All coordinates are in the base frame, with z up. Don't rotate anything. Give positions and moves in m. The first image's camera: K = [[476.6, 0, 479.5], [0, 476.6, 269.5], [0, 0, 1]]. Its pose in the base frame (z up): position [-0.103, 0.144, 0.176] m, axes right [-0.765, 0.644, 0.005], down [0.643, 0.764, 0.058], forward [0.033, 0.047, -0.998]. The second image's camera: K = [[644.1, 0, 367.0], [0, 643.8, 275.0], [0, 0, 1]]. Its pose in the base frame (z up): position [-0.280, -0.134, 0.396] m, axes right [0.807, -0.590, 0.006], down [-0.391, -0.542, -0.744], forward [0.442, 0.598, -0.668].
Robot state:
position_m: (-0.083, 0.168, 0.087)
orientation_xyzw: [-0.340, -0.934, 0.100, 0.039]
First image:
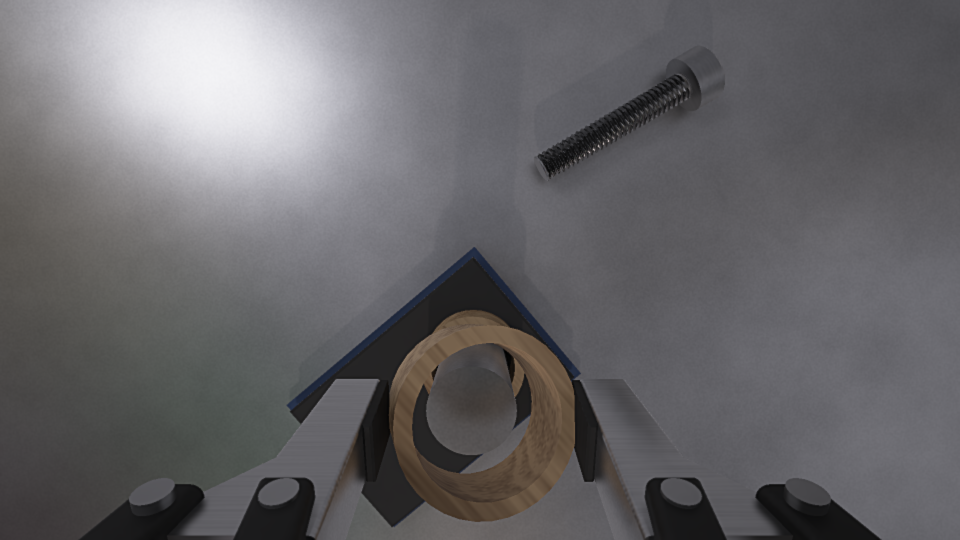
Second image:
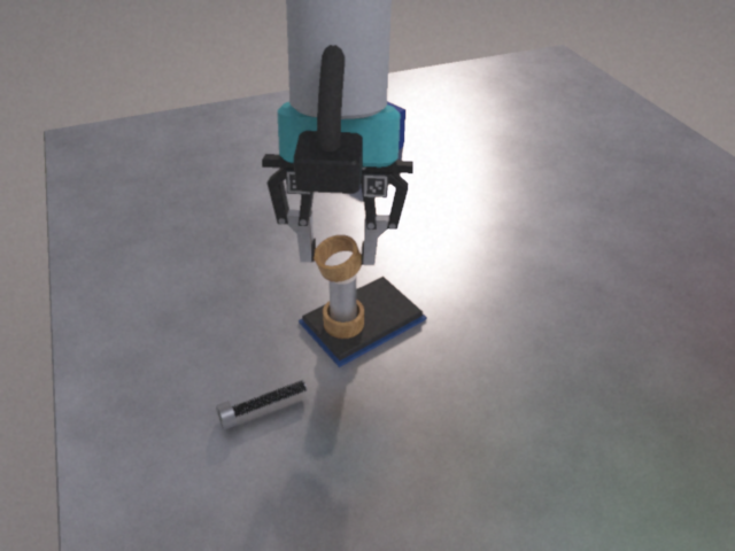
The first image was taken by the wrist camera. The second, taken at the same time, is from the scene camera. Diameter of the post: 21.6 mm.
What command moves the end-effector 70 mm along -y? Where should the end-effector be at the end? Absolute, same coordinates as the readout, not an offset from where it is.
(-0.083, 0.098, 0.087)
